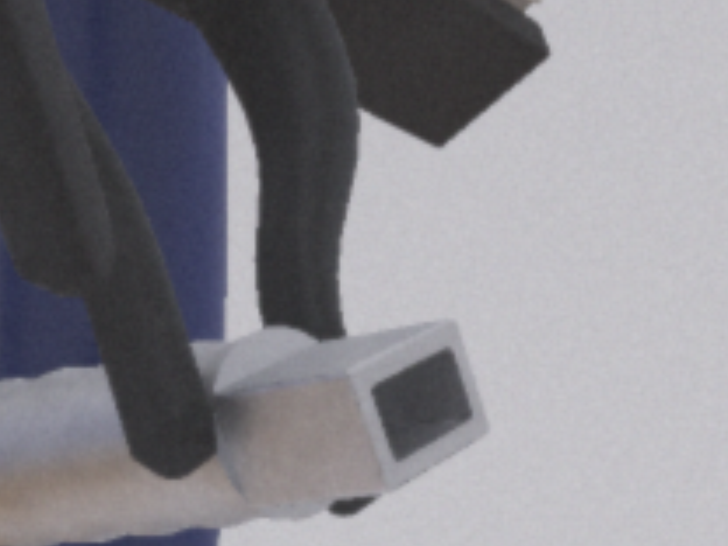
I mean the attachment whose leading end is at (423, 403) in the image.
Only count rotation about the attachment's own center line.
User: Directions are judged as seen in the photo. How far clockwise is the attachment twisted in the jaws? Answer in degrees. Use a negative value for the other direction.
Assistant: -30
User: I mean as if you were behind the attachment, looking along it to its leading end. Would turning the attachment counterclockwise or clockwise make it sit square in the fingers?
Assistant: counterclockwise
